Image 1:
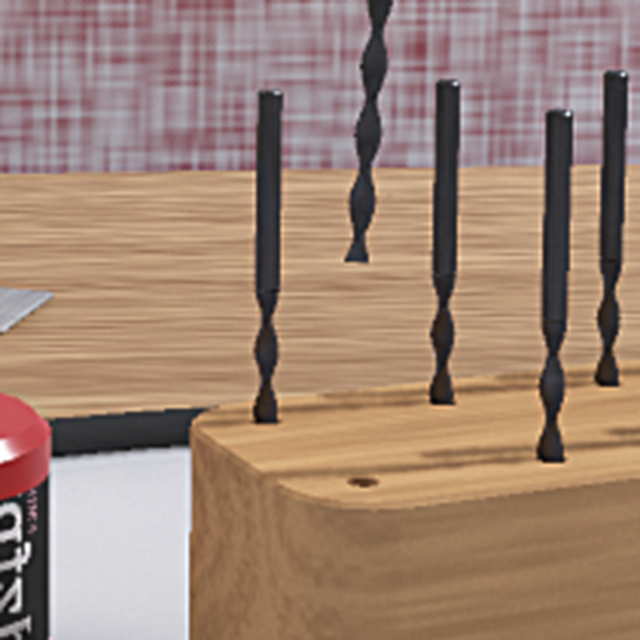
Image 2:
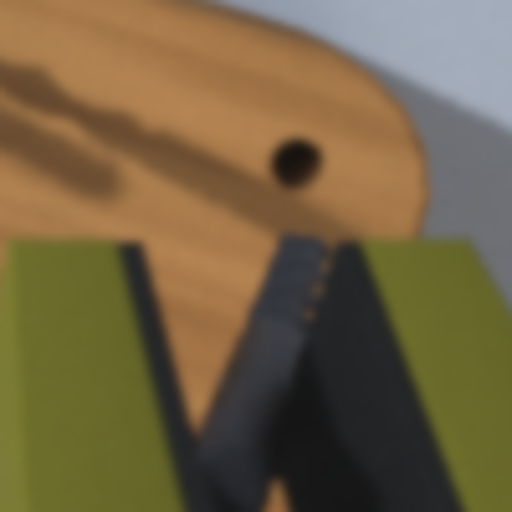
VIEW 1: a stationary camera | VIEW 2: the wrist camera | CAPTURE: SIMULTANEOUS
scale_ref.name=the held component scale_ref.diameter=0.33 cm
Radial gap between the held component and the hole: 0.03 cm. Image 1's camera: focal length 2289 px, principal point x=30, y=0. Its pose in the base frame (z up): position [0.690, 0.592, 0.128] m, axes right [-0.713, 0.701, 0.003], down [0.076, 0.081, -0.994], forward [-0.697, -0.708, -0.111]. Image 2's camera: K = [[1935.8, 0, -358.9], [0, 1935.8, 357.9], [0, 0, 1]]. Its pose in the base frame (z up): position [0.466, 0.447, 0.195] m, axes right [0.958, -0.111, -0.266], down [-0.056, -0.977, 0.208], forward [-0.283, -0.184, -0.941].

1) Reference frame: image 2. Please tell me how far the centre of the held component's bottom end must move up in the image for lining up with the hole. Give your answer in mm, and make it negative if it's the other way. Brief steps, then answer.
Leading end at x=303, y=248, hole at x=298, y=164
Gap along the axis ≈ 26.5 mm
Pushed straight in, it lands at x=284, y=195
Its miss has a component of 31.1 px down in the image
Scale that way ≈ 13.03 px/mm
Offset = 31.1 / 13.03 = 2.4 mm
Final answer: +2.4
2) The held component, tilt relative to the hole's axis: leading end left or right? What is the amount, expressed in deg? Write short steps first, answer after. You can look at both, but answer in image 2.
Leading end at x=303, y=248
50 mm back along its center line: x=241, y=435
If it were straight, that would be at x=374, y=443
The difference has a component of 132.5 px left
At about 26.36 px/mm, that's 132.5 / 26.36 = 5.0 mm
Its rear end leans asin(5.0 / 50) = 6° that way, so its leading end points right
Final answer: 6° right
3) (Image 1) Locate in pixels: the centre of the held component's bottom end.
x=356, y=261
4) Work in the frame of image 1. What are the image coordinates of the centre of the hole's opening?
x=362, y=481
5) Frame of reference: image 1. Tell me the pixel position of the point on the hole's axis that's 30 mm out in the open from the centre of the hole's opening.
x=366, y=237
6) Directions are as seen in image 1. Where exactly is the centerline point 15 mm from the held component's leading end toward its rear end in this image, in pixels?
x=367, y=138
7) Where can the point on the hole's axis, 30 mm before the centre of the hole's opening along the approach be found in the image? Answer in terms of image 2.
x=323, y=219
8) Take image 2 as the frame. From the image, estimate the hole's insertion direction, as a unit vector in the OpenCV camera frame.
[0.27, -0.21, 0.94]
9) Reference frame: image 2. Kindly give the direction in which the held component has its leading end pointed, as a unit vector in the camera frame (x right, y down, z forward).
[0.36, -0.20, 0.91]
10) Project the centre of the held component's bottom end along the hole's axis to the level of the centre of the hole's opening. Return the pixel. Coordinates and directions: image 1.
x=352, y=474
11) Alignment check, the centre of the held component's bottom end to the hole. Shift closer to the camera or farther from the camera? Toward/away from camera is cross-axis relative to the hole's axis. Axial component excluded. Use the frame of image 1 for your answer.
Closer
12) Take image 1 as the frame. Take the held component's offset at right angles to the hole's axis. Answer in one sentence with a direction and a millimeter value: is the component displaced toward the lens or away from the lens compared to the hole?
It is displaced 2.3 mm away from the lens.
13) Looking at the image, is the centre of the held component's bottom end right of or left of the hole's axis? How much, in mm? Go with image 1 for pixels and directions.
1.2 mm left
